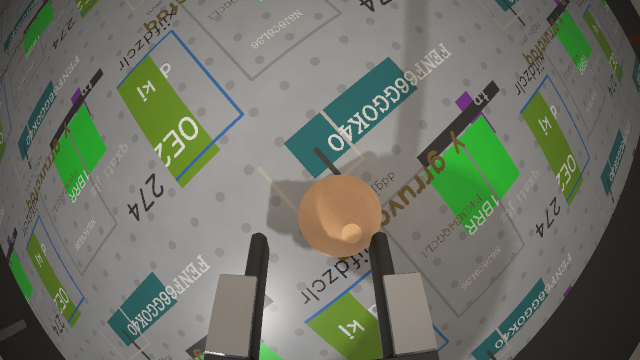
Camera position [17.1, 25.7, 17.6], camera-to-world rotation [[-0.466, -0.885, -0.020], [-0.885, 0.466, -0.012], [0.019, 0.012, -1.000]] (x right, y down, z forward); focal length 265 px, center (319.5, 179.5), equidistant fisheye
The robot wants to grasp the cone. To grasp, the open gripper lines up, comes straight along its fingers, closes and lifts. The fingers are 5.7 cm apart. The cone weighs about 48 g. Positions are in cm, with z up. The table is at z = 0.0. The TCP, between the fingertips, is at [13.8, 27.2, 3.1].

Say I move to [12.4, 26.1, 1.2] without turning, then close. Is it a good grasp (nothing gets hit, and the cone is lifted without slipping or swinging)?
No.

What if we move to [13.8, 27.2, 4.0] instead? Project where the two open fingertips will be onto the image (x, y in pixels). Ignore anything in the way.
[265, 245] and [372, 244]
